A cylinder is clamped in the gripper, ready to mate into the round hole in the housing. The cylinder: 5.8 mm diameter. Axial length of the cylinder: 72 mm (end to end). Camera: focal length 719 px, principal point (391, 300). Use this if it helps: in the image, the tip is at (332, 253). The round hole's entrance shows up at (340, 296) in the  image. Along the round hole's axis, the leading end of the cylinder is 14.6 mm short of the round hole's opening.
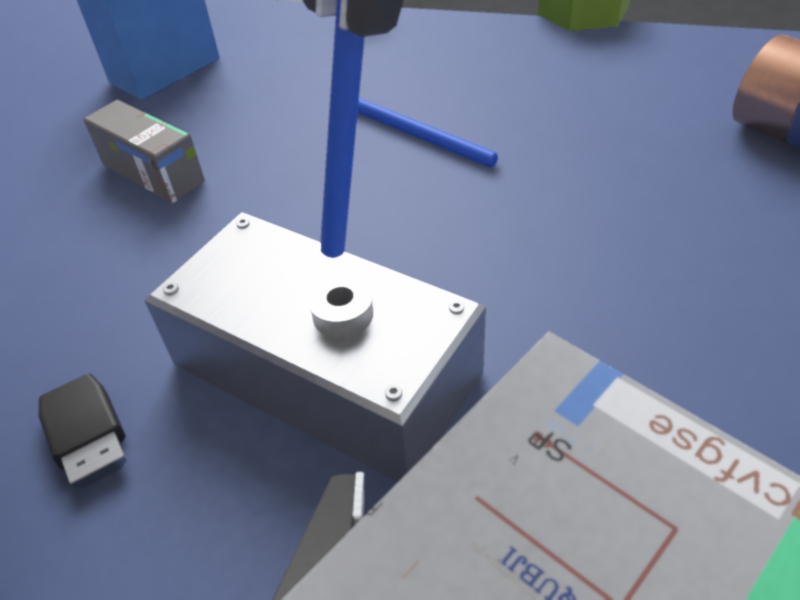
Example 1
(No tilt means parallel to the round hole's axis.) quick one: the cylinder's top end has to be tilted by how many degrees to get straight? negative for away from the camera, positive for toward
+7°
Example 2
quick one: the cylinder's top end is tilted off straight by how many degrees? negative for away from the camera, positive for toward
-7°
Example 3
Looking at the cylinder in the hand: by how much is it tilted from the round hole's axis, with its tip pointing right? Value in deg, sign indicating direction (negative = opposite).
-12
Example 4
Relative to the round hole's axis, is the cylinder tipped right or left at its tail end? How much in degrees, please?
right, 12°
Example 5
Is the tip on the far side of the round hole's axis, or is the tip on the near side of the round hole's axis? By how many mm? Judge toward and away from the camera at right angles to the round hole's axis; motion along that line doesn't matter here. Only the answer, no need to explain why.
near side, 0.1 mm
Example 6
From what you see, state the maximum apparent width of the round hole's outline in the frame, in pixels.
29 px
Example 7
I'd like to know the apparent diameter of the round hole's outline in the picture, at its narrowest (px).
21 px
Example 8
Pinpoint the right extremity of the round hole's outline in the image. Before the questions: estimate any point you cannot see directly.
(354, 293)
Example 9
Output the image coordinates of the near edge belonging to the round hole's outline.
(341, 306)
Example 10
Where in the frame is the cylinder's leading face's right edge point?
(341, 253)
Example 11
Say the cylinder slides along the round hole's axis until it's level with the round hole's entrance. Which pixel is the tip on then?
(339, 296)
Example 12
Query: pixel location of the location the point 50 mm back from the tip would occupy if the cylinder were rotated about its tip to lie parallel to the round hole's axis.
(296, 52)
